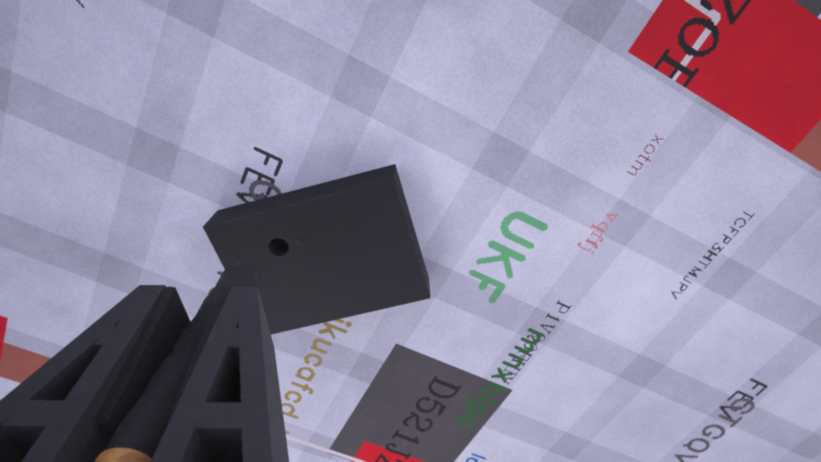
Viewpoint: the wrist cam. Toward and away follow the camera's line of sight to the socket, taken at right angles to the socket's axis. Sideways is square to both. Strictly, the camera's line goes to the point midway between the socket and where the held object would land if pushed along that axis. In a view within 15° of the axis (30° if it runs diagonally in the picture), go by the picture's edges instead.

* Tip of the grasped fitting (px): (246, 269)
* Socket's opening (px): (278, 247)
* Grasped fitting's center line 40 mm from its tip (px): (162, 411)
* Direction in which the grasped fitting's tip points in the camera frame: [-0.01, -0.44, 0.90]
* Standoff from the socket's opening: 17.6 mm
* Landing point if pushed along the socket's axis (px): (267, 234)
